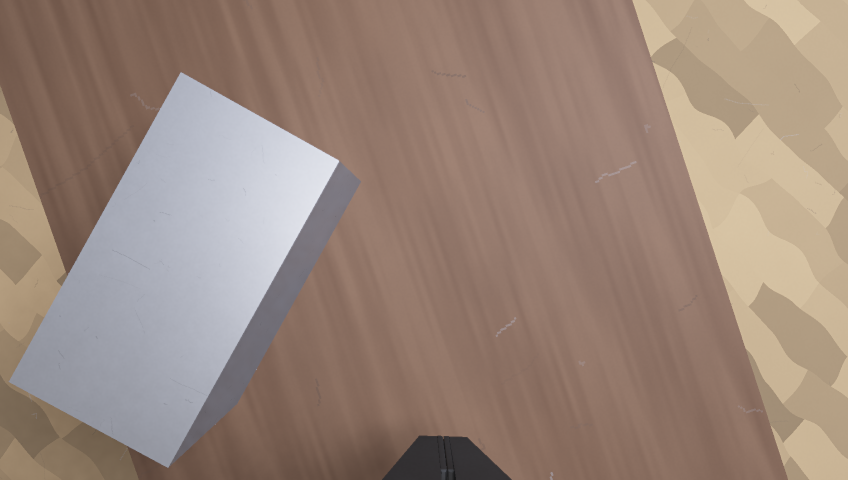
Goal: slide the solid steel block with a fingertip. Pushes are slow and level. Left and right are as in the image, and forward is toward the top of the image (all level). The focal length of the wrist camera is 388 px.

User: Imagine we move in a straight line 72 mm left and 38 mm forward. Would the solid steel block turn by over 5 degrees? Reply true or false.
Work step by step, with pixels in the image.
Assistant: The push goes from (442, 444) to (214, 324).
In the image, it goes mostly left.
The center of mass is at (213, 265).
The push's line passes below the center of mass.
Pushing left, below the center of mass, turns it clockwise.
Answer: true

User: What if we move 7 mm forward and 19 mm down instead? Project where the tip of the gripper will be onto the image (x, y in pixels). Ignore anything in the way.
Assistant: (439, 396)

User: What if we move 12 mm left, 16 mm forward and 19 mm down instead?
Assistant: (405, 373)
